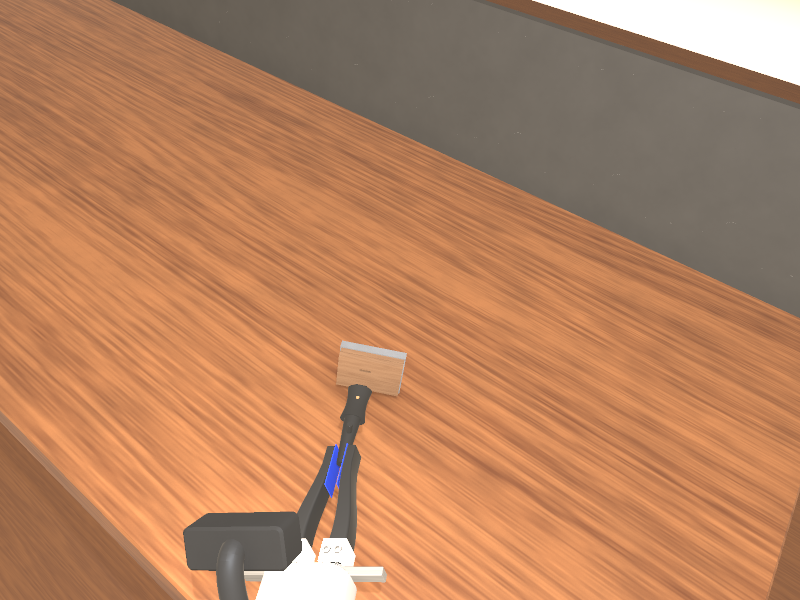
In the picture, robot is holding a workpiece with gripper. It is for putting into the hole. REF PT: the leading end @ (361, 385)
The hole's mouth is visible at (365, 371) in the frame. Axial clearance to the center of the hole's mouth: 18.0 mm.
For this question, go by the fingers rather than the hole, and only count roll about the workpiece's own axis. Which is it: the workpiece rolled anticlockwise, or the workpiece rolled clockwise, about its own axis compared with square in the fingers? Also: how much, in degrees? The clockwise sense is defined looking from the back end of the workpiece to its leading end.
Hard to tell from this view: probably between 46.0° clockwise and 15.0° clockwise. I'd look again from closer, or from another side.
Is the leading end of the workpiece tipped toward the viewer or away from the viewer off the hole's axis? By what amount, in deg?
0.1° toward
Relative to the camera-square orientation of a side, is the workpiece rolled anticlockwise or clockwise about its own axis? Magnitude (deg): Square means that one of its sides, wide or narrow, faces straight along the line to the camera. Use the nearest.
Can't tell exactly from this view: probably between 22.0° clockwise and 9.0° anticlockwise. I'd look again from closer, or from another side.
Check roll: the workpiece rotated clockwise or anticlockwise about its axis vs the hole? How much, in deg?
Unclear from this view: probably between 24.0° clockwise and 6.0° anticlockwise. I'd look again from closer, or from another side.
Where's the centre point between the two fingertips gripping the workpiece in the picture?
(344, 450)
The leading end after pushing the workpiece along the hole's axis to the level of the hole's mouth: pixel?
(365, 371)
